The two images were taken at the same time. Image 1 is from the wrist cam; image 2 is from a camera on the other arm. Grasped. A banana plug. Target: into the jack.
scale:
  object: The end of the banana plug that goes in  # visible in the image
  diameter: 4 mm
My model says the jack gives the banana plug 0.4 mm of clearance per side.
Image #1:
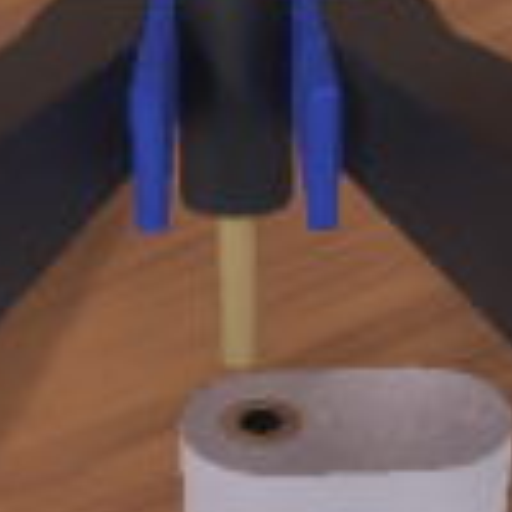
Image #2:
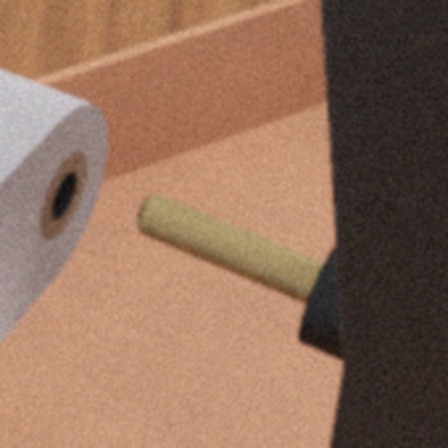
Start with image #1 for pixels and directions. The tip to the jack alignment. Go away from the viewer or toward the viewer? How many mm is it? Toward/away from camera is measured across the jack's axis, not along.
0.0 mm
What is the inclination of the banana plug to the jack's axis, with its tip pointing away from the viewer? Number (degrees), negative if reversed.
-1
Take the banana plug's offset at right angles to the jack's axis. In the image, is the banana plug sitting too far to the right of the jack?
No
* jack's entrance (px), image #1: (260, 421)
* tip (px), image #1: (240, 362)
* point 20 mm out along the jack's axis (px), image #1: (258, 247)
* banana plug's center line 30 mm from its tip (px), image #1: (234, 73)
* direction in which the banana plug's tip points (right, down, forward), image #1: [0.01, 0.95, 0.32]
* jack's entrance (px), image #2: (63, 195)
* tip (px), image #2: (143, 211)
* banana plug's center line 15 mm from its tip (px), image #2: (293, 274)
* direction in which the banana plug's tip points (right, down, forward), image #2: [-0.86, -0.40, 0.33]
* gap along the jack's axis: 7.2 mm
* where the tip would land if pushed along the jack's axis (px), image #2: (74, 183)
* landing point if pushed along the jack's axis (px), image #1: (241, 422)
